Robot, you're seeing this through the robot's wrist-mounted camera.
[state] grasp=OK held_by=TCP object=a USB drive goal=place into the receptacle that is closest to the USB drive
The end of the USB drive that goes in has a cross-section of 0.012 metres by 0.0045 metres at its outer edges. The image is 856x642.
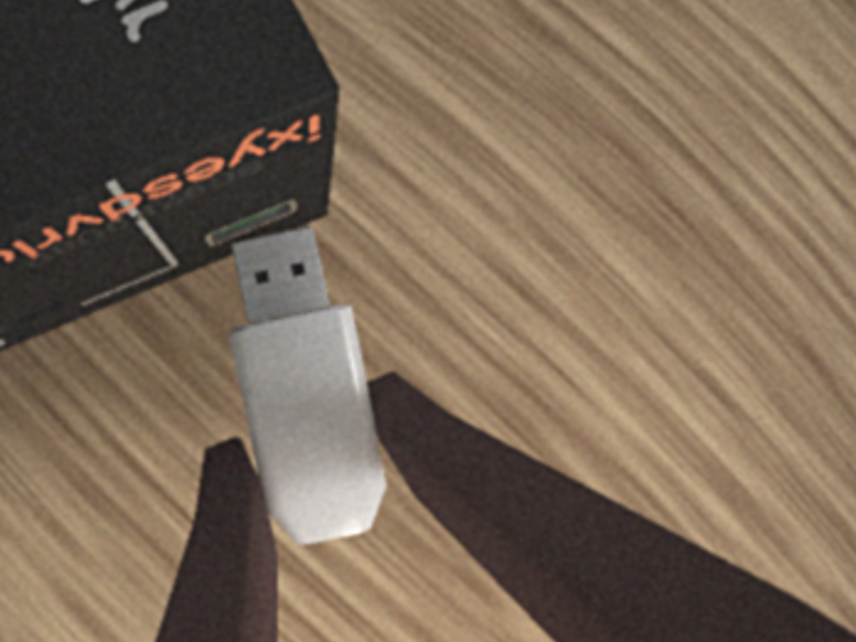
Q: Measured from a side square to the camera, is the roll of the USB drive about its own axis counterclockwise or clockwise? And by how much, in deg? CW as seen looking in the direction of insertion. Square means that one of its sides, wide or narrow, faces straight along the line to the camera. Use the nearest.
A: clockwise, 2°

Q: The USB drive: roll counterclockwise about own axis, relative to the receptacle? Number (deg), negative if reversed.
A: 0

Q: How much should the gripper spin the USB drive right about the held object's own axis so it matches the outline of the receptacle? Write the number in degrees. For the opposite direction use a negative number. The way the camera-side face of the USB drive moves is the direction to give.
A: 0

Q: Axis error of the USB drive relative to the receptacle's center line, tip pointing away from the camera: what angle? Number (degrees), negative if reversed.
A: -11

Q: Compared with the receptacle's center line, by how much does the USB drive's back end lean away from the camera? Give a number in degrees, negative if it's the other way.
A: 11

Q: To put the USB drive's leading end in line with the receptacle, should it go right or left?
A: left

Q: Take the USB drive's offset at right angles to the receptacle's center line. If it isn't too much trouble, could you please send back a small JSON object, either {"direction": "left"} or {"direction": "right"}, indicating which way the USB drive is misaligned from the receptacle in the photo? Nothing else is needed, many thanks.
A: {"direction": "right"}

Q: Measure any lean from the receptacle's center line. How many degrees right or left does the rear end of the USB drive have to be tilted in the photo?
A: 11° right.

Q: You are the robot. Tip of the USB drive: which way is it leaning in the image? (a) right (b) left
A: a
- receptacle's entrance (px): (251, 222)
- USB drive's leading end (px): (271, 235)
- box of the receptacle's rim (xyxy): [210, 201, 291, 243]
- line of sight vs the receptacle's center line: 74°
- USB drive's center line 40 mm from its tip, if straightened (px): (378, 492)
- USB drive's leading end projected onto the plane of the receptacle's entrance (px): (263, 218)
